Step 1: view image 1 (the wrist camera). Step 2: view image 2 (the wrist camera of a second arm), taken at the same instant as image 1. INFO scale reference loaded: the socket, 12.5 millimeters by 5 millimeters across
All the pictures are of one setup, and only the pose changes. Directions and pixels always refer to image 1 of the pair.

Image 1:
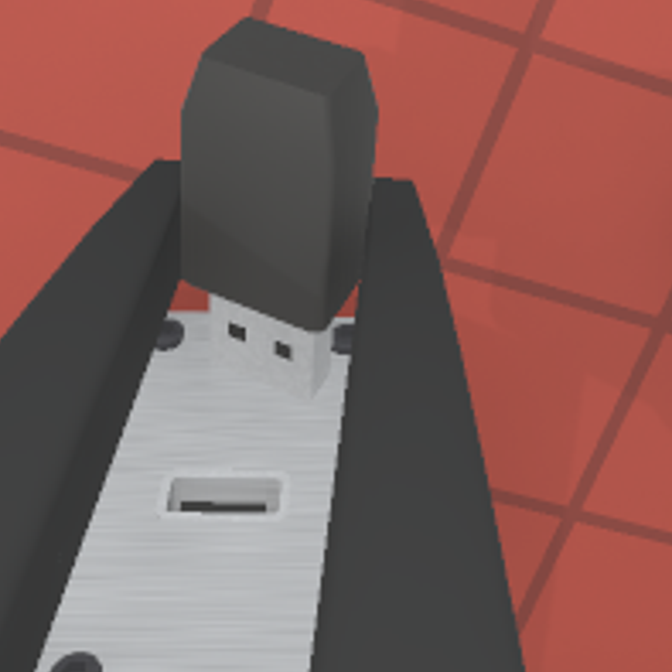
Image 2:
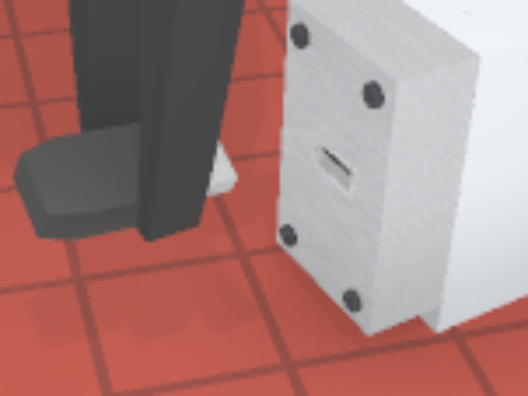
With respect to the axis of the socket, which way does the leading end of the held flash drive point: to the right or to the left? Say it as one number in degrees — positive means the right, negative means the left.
1
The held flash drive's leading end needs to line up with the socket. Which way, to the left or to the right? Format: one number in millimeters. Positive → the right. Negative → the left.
-3.9
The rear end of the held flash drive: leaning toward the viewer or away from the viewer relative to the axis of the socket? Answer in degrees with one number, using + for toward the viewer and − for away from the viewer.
7
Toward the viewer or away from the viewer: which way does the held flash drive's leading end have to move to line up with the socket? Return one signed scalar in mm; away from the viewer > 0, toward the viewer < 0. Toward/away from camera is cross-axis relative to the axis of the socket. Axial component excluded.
6.8
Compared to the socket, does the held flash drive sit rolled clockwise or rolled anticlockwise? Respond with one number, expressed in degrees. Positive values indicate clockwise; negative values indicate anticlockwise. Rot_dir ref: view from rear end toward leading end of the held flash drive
25
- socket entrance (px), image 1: (224, 495)

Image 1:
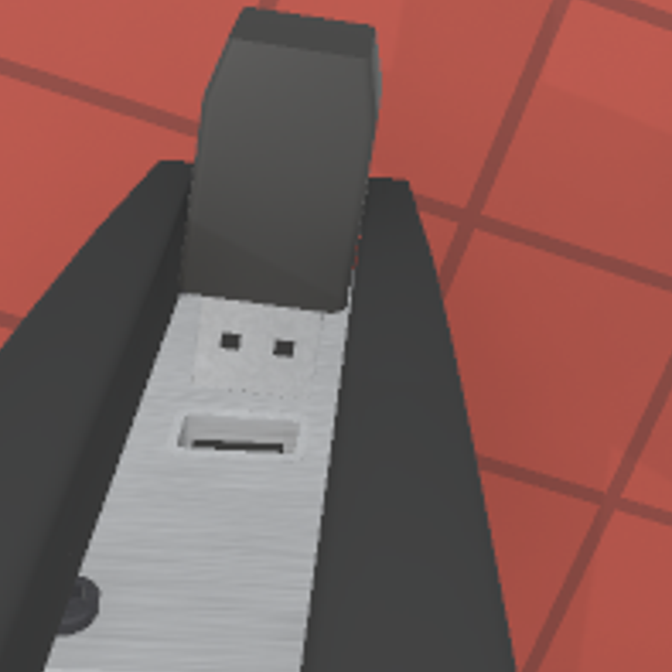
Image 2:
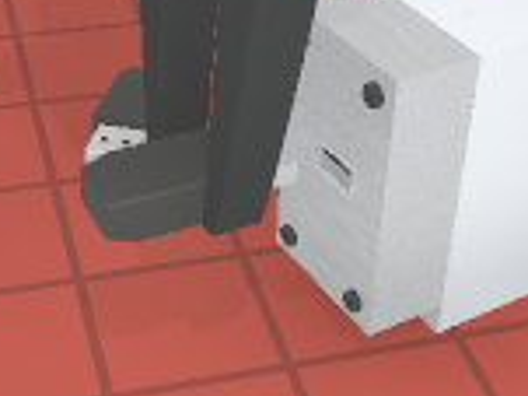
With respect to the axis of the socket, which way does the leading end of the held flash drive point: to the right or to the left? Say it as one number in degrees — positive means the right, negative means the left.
-4
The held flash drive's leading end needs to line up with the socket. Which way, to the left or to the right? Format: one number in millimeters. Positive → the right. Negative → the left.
-1.1
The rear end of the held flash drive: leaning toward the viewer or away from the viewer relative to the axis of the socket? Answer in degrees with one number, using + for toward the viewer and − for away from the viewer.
1
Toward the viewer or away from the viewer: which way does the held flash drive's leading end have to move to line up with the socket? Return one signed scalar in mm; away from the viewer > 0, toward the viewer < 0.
5.1
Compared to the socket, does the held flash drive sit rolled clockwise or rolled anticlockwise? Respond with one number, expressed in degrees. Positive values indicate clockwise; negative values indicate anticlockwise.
1
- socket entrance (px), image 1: (239, 433)

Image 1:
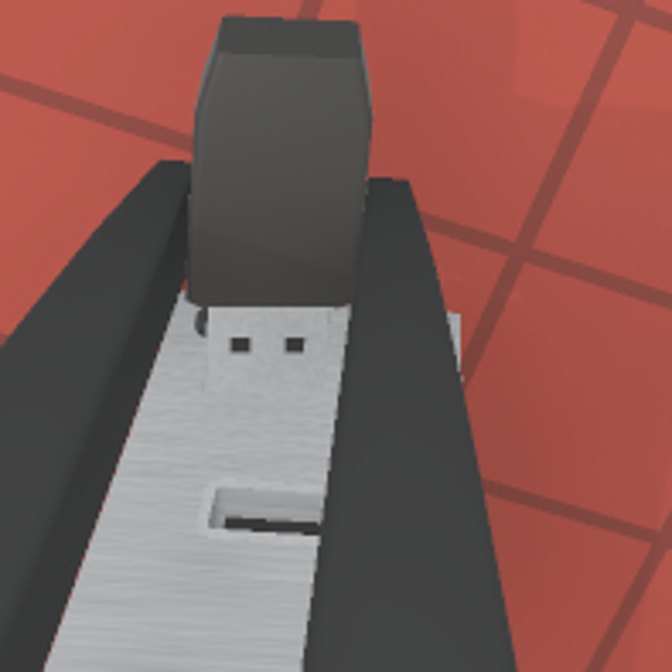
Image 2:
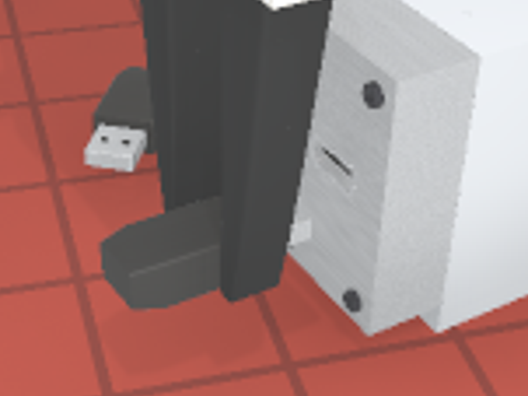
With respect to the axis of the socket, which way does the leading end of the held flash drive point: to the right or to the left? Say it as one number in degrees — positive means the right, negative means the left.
-1
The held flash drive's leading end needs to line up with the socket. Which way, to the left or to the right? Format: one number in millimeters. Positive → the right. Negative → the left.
1.9
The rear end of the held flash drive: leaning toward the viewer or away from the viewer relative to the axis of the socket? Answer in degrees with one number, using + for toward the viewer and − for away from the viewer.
0
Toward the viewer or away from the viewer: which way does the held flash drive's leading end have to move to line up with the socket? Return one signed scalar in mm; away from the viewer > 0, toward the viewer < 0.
-7.0
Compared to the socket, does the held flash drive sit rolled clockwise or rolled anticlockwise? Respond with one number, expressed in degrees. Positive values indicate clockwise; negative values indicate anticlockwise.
-7
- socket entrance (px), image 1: (275, 511)

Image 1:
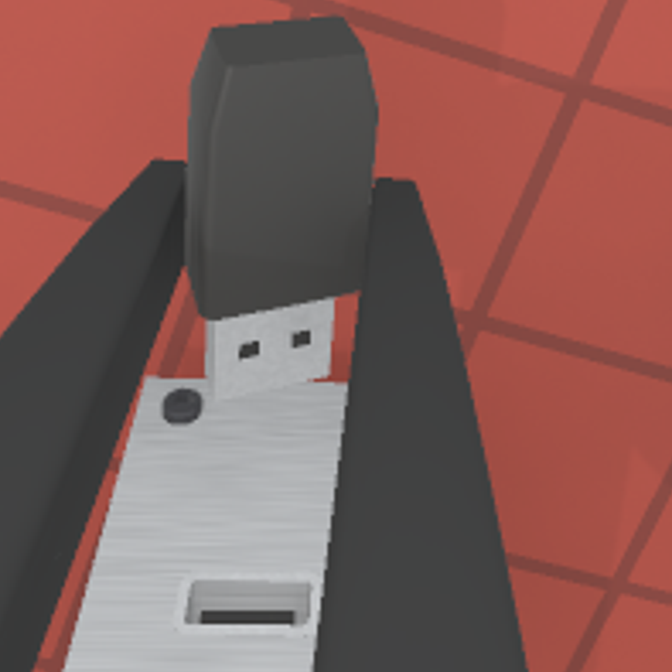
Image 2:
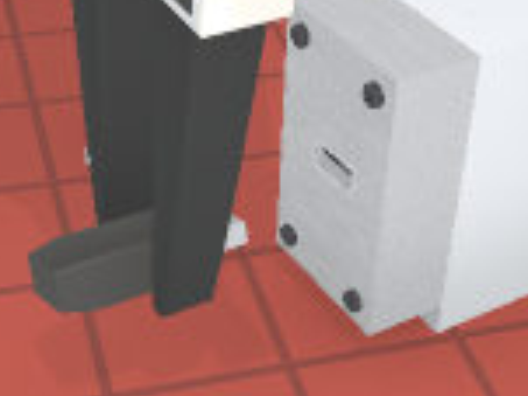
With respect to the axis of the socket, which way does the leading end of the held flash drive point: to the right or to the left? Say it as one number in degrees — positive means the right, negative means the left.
0
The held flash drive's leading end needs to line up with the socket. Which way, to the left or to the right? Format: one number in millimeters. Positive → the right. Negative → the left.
-0.3
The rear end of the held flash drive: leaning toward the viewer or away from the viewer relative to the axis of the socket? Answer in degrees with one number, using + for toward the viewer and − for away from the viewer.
2
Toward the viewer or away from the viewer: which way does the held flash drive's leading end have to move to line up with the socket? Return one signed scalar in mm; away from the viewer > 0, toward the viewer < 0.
-6.0
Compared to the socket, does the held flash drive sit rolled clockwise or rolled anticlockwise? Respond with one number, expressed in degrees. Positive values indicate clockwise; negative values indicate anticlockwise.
-19
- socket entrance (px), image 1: (249, 602)

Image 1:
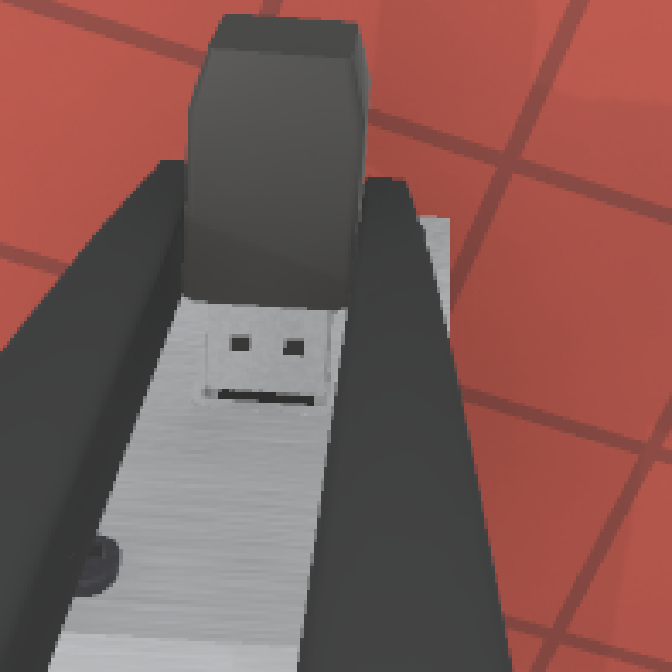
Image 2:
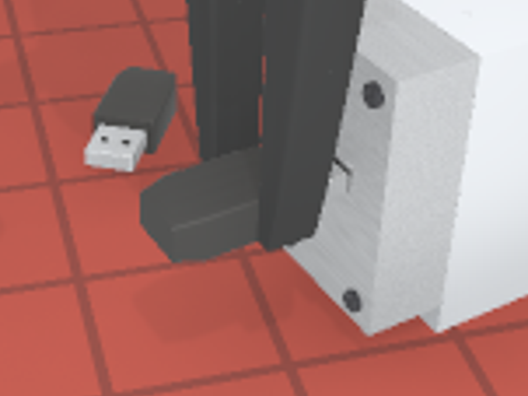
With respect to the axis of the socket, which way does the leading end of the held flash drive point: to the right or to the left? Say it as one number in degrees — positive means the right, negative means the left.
0
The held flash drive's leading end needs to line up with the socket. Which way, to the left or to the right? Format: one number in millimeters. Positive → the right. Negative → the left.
0.0
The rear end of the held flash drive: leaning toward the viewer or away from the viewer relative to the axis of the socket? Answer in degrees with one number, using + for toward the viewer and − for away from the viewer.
0
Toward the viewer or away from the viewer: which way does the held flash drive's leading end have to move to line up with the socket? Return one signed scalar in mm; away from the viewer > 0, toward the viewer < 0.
-0.1
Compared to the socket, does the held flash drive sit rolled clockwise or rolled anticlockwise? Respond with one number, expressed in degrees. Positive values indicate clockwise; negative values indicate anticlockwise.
0
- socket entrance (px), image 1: (268, 384)

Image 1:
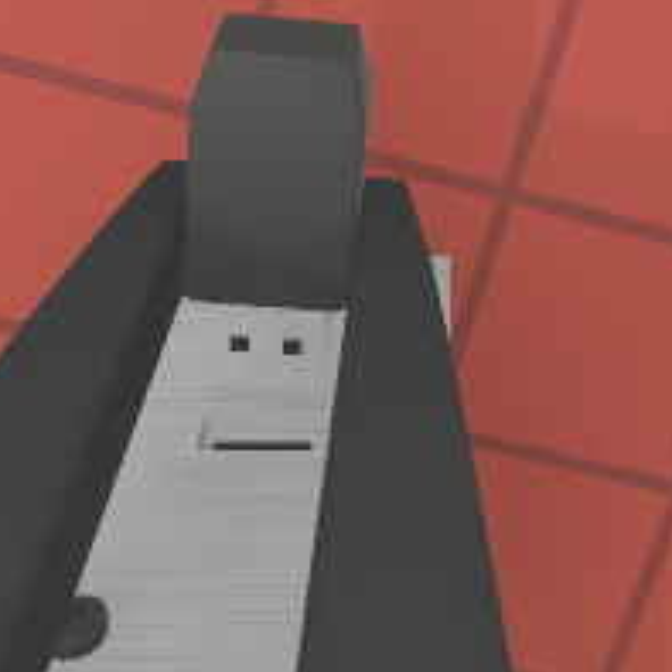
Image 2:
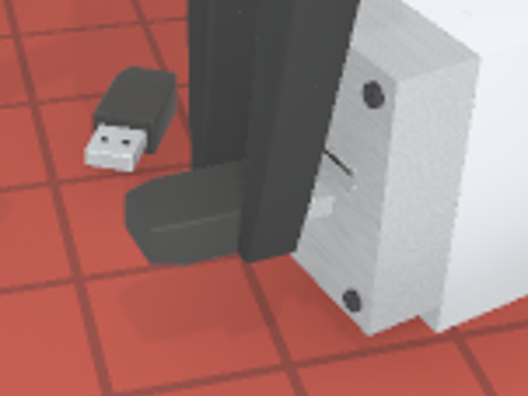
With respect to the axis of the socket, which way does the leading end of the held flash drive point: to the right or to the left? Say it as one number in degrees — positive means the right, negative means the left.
-4
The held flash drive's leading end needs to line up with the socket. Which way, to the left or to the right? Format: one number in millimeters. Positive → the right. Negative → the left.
-0.5
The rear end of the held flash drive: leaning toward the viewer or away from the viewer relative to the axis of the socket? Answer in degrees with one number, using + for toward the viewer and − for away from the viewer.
4
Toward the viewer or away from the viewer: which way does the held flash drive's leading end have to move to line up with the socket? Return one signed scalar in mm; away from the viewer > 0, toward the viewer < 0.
-4.2
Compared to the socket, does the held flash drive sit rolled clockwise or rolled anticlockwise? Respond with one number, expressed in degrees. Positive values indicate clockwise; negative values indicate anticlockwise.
0
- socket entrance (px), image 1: (263, 432)
